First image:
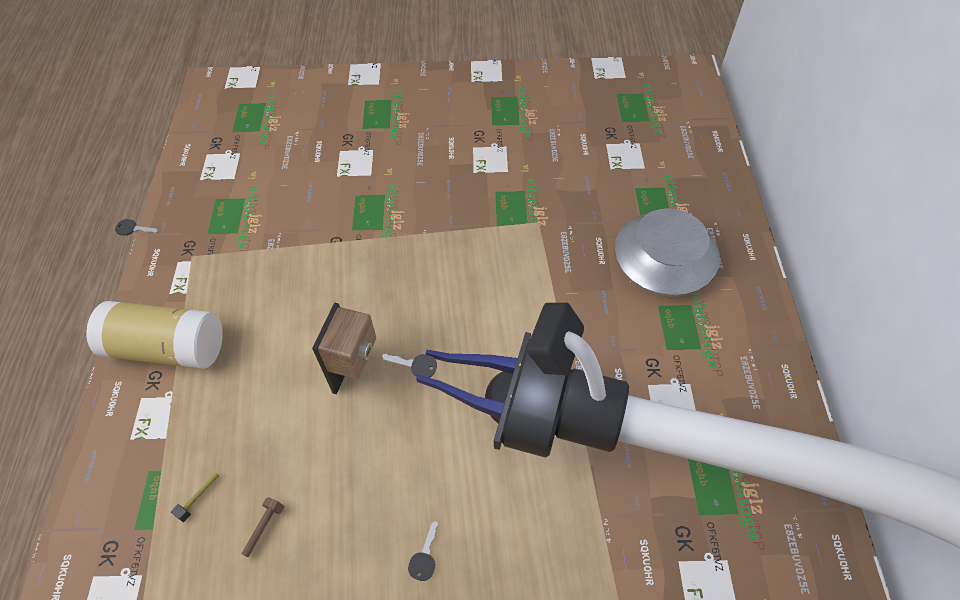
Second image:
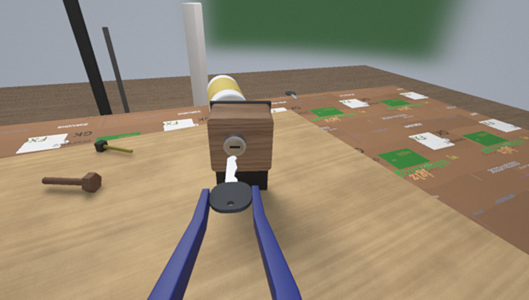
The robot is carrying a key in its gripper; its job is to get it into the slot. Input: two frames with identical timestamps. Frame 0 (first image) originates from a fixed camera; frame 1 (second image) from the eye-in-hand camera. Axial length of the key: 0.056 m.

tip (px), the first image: (382,355)
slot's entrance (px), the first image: (368,351)
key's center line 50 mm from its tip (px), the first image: (429,367)
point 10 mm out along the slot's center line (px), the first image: (377,353)
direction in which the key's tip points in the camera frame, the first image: [-0.96, -0.23, 0.16]
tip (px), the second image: (233,157)
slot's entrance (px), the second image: (234,147)
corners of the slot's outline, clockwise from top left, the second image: (229,146), (240,145), (240,148), (229,148)
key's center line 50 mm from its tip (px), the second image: (230,203)
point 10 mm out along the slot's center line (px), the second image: (234,153)
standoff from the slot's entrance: 15.6 mm
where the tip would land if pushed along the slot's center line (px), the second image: (233,146)
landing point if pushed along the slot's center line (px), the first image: (368,351)
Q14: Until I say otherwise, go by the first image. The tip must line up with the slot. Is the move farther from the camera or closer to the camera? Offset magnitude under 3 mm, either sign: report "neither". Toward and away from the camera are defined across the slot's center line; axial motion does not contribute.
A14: neither
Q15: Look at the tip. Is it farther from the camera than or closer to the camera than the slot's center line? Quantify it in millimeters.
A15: closer, 0.7 mm
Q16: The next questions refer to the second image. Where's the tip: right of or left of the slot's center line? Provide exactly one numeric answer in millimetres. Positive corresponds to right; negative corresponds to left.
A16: -0.7
